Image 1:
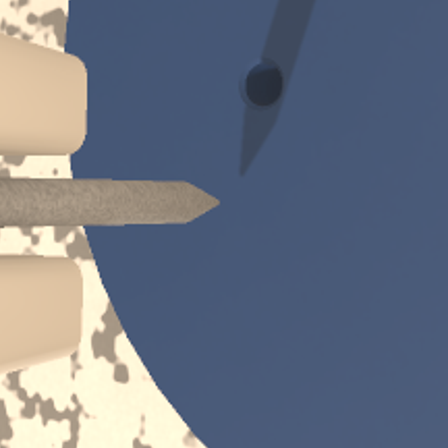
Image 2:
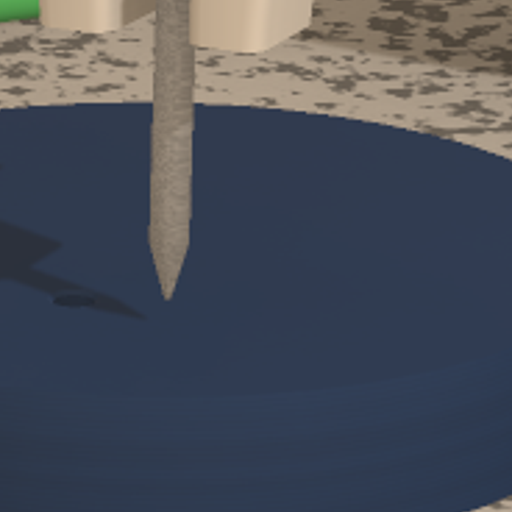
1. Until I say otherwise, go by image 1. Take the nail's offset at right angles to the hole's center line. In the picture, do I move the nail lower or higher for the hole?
Move it higher in the picture.
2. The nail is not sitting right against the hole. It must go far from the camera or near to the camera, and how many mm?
Near to the camera, by 1.7 mm.
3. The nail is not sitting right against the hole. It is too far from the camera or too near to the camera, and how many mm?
Too far from the camera, by 1.7 mm.
